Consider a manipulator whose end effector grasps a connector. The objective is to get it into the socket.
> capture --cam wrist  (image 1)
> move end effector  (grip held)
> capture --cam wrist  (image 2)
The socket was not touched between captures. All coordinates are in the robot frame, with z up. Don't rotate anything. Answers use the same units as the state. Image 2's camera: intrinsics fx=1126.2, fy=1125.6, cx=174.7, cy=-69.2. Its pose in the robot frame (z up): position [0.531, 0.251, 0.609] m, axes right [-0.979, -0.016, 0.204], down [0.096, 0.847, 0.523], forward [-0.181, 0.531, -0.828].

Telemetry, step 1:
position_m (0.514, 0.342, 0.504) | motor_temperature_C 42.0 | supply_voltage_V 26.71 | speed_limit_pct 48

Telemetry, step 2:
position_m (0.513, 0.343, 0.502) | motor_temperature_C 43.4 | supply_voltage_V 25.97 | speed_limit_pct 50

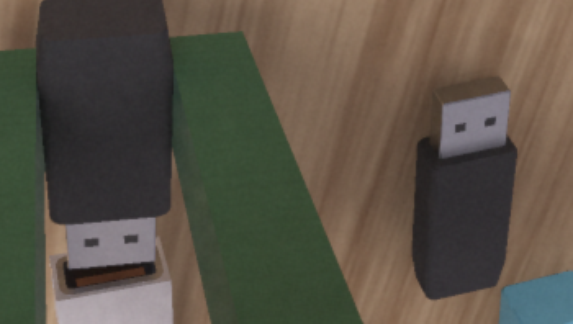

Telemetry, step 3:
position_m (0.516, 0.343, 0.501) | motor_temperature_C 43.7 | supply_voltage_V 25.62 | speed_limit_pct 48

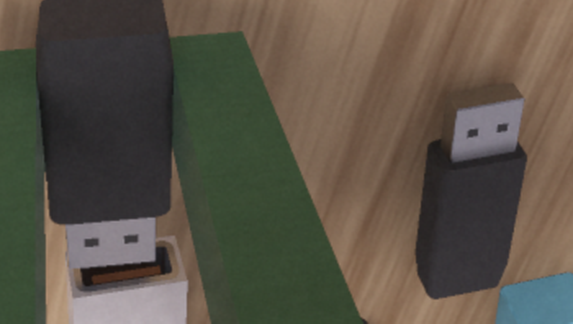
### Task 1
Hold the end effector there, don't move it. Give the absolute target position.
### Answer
(0.516, 0.343, 0.501)
